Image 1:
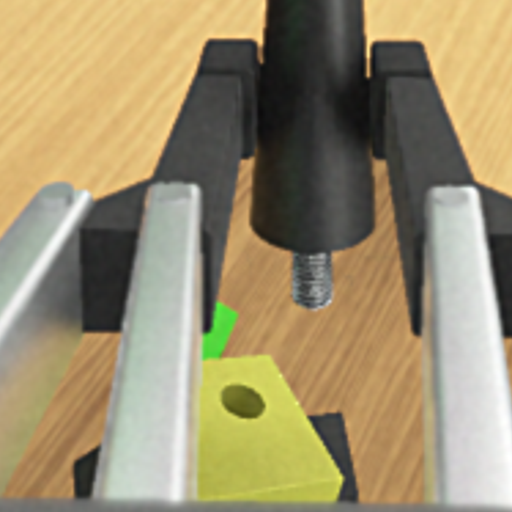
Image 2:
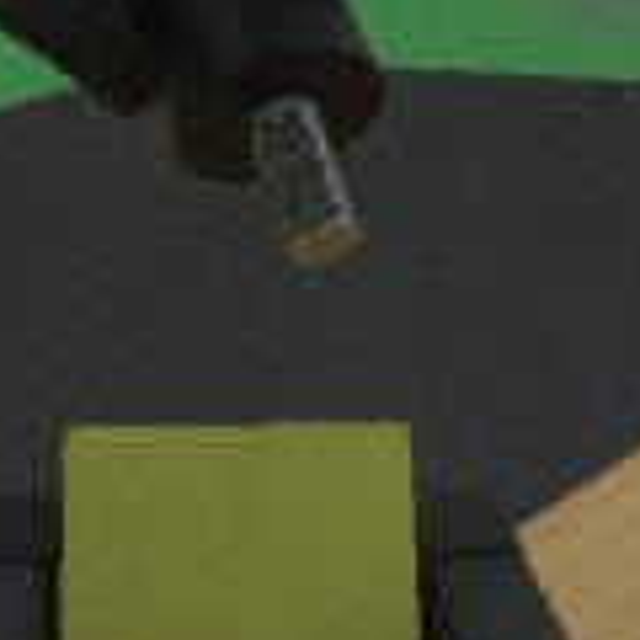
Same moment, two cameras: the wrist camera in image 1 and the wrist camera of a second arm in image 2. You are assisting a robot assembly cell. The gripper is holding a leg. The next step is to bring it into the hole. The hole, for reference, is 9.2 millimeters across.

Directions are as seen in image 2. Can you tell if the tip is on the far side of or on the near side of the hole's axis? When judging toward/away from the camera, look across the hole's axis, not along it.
Near side

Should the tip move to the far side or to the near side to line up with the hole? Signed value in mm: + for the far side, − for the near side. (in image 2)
2

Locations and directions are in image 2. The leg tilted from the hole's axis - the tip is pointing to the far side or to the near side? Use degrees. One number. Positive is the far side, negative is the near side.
-7.0

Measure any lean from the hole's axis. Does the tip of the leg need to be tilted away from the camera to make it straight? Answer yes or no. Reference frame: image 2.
yes

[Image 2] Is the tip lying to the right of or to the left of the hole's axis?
Right

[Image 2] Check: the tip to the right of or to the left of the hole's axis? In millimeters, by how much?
Right, 6 mm
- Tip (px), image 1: (312, 298)
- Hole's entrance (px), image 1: (242, 401)
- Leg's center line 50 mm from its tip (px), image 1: (314, 47)
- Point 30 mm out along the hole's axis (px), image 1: (287, 265)
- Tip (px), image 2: (325, 246)
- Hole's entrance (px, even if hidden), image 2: (271, 486)
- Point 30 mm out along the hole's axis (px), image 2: (265, 209)
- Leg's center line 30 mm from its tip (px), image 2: (245, 21)
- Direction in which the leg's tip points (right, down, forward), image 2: [0.27, 0.82, -0.50]
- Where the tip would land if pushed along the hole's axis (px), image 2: (333, 478)
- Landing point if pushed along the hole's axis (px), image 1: (274, 408)

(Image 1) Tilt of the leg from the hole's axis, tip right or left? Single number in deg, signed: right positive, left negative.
16.3

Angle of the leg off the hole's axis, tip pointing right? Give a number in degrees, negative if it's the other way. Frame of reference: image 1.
16.3
